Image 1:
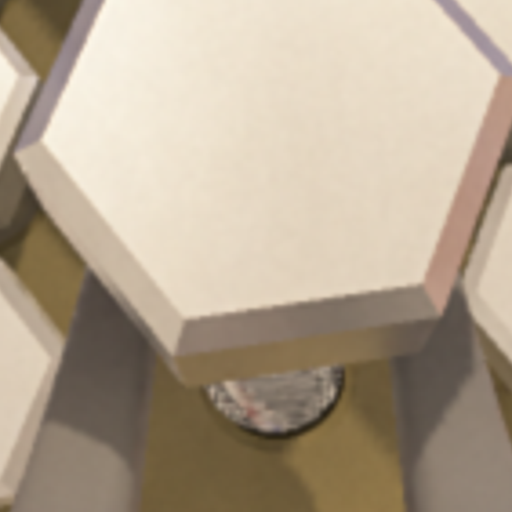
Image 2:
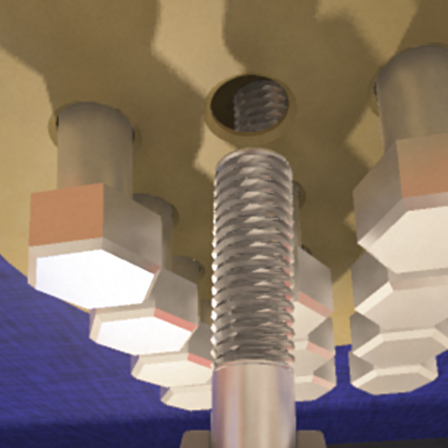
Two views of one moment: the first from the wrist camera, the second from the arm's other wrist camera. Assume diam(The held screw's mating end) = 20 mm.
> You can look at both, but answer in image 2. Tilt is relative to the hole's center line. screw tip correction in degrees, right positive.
-3
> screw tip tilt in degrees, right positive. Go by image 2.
3
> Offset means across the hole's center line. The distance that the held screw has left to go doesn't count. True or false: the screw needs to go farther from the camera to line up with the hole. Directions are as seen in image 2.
True
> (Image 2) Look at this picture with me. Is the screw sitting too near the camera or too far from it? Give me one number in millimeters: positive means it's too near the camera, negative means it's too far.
+1.3 mm
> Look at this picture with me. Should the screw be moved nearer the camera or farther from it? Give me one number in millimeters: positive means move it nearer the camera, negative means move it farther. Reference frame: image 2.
-1.3 mm
